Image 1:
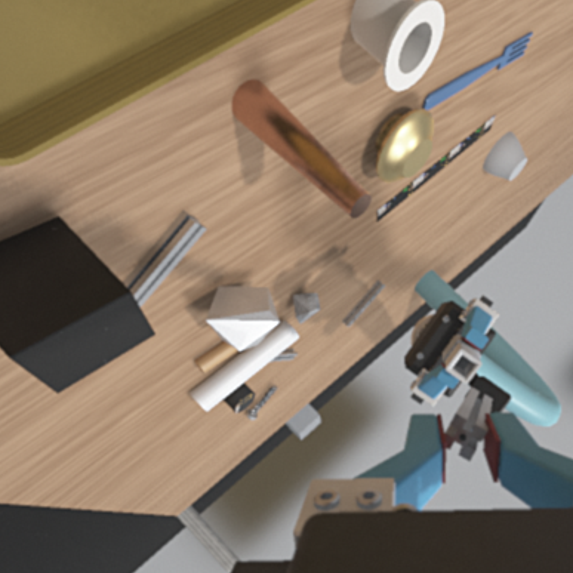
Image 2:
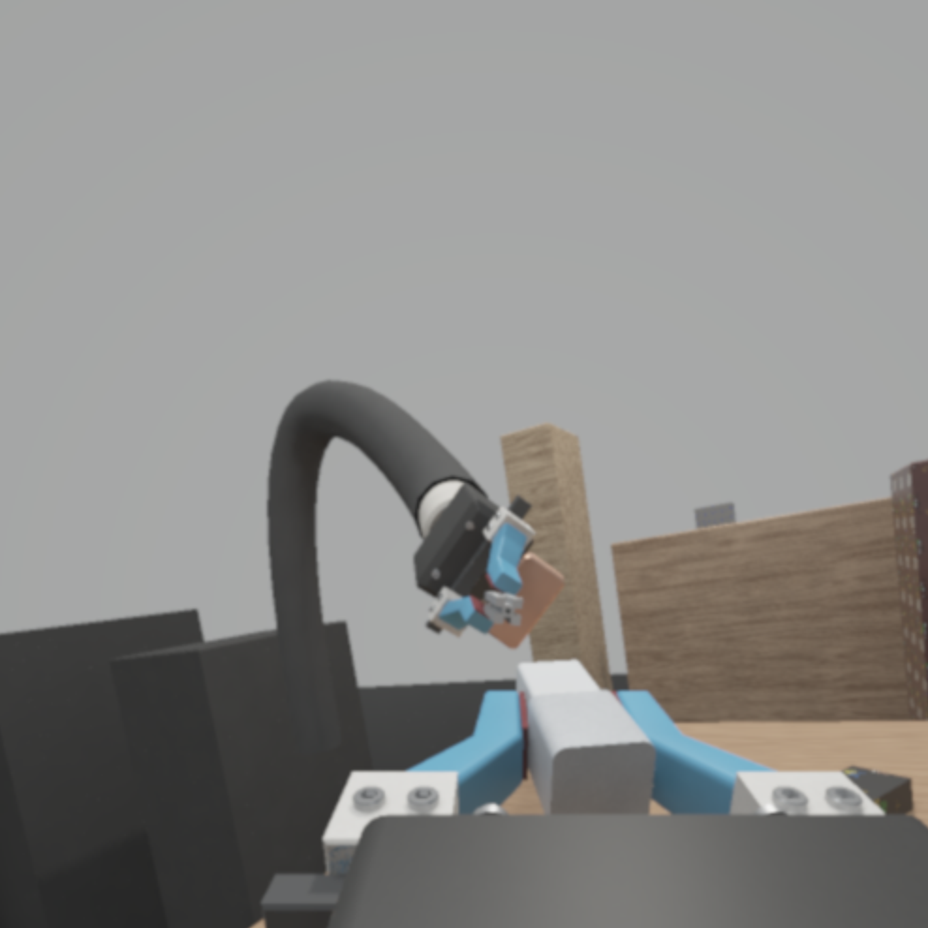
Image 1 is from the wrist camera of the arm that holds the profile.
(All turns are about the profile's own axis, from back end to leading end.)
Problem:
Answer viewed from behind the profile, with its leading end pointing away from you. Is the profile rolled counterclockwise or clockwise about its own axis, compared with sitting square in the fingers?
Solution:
clockwise
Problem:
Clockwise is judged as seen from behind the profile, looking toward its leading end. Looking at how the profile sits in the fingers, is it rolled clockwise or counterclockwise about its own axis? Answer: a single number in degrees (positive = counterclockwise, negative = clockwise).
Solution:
-29
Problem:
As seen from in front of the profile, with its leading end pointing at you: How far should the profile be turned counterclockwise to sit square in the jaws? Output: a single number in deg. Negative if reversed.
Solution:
-29
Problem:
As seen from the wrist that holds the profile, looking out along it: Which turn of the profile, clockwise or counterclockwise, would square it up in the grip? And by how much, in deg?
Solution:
counterclockwise, 29 degrees
